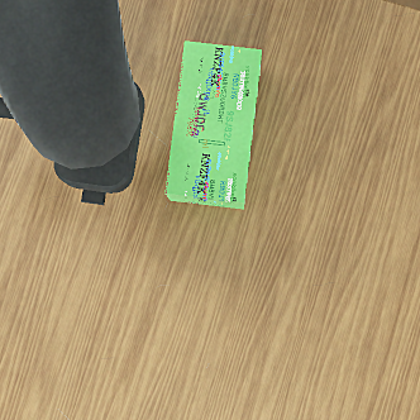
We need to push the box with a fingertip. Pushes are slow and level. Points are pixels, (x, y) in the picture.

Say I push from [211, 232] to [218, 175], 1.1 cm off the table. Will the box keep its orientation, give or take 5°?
Yes.
